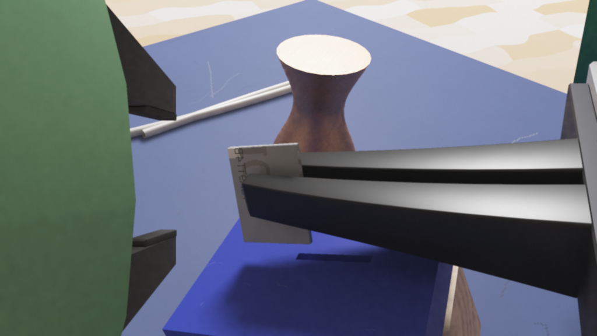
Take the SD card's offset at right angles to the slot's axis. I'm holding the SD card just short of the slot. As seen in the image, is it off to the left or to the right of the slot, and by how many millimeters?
To the left, 15.2 mm

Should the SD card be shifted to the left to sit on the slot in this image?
No

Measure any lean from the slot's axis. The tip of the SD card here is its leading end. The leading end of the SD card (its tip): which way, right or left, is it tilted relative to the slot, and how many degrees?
Left, 10°

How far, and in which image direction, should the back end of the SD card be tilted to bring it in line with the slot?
10° to the left

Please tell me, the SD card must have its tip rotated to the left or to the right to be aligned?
To the right.

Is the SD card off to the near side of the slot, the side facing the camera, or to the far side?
far

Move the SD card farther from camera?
No

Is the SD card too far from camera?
Yes

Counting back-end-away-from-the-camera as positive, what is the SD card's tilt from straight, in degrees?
15 degrees

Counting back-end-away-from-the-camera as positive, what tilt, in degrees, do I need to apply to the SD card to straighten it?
-15 degrees
